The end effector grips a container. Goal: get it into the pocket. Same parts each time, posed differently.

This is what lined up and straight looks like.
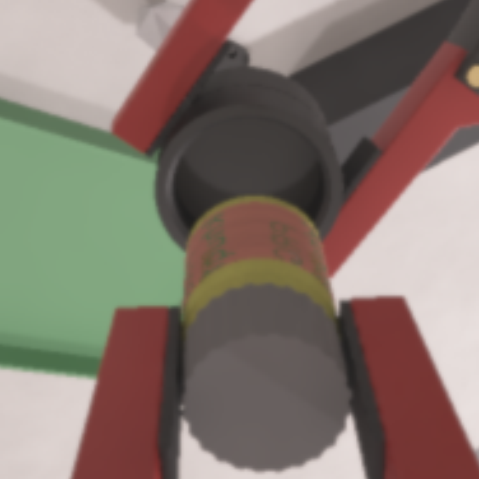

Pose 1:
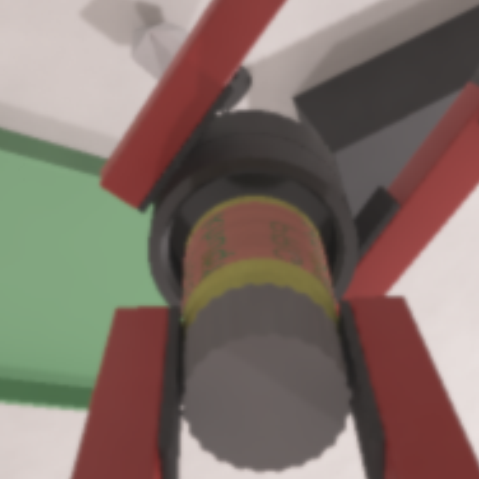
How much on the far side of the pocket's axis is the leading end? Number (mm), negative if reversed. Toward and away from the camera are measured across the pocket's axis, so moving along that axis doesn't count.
-2.5

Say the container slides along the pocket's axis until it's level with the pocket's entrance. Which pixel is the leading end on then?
[252, 241]

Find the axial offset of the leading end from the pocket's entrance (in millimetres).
3.6

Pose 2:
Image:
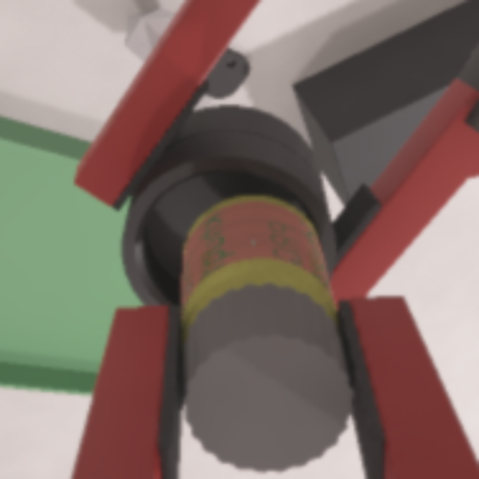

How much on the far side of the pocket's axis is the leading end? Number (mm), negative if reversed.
-0.9

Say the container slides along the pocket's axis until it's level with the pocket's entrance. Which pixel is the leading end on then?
[251, 249]

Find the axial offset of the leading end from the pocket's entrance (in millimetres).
0.6

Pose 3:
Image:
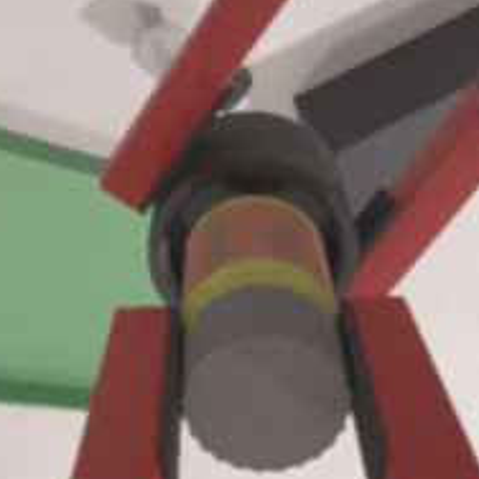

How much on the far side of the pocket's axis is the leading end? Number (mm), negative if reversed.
-2.4

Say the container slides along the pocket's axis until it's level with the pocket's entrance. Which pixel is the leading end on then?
[253, 243]

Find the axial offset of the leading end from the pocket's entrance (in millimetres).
2.6

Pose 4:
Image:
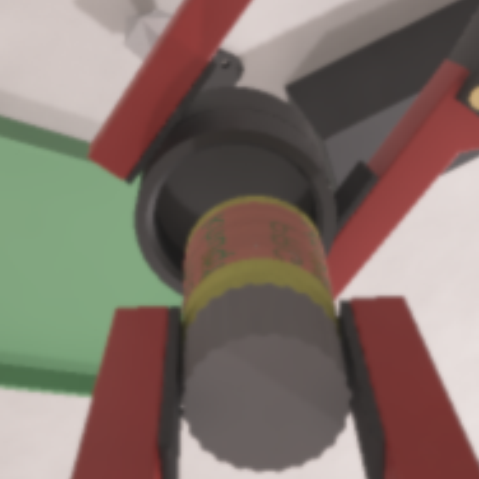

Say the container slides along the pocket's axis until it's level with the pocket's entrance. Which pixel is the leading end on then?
[251, 222]

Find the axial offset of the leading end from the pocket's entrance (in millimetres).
10.6

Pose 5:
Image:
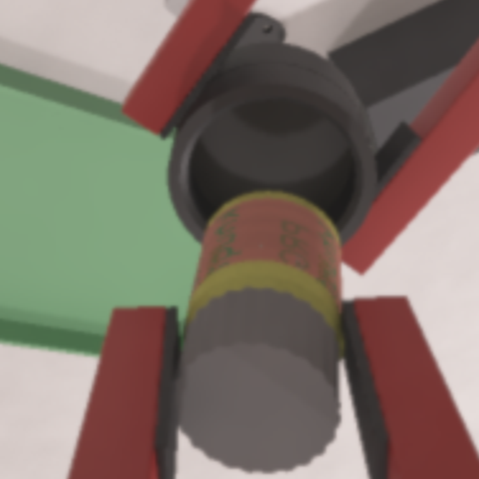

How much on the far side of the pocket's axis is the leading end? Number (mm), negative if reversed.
7.8

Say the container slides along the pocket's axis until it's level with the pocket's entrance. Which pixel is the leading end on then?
[271, 217]

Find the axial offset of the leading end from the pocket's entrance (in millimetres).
9.6

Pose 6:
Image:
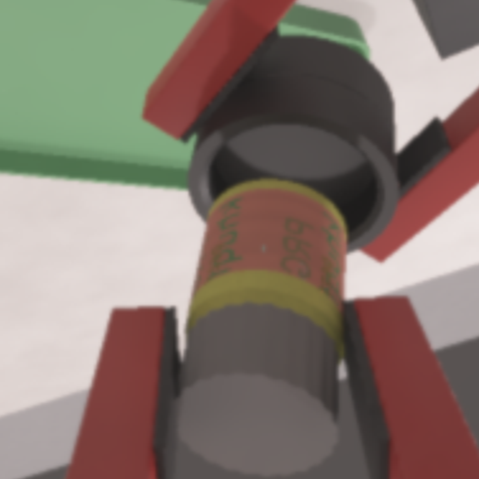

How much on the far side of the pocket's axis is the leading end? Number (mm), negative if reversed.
-1.0

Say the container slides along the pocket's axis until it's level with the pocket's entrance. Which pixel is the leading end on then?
[280, 188]

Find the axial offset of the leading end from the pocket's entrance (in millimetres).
9.1

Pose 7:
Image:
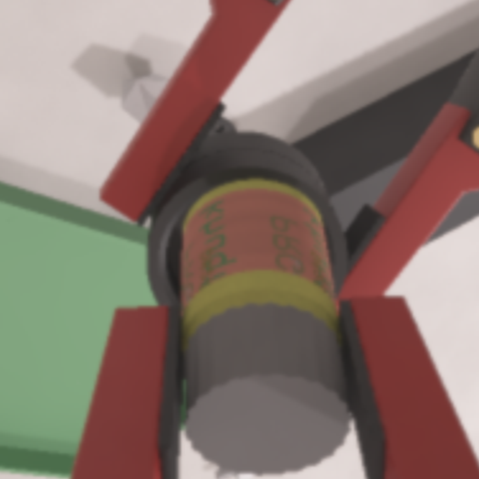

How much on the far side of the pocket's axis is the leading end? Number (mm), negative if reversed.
-12.2

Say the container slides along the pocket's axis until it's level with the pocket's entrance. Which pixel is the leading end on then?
[247, 201]

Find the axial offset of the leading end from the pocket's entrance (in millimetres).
11.1
